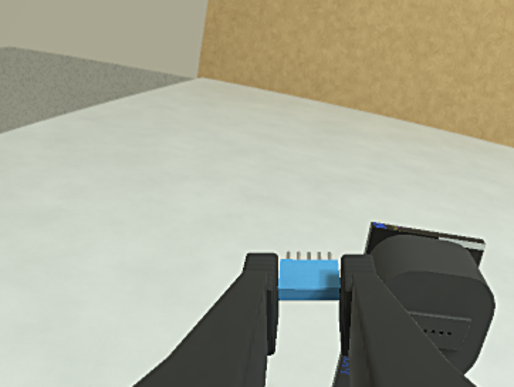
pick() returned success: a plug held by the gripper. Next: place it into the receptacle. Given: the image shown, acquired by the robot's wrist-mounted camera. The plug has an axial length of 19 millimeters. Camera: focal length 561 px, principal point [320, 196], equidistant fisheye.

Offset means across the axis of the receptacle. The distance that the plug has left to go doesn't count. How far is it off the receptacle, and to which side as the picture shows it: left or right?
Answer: 29 mm to the left

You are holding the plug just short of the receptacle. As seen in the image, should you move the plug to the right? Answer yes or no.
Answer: Yes

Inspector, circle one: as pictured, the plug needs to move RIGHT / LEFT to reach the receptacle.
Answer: Right

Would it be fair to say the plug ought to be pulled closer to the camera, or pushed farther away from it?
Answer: pushed

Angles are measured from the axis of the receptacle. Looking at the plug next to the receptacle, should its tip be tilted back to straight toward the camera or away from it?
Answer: Its tip should be tilted back away from the camera.

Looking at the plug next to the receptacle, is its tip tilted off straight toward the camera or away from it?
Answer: Its tip is tilted off toward the camera.

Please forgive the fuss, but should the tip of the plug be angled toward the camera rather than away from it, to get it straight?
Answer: No

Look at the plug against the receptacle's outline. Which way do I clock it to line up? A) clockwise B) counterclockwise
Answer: A

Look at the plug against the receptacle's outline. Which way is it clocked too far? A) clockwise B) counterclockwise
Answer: B

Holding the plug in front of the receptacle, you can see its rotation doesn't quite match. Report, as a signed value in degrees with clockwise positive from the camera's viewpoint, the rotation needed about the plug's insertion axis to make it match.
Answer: +9 degrees
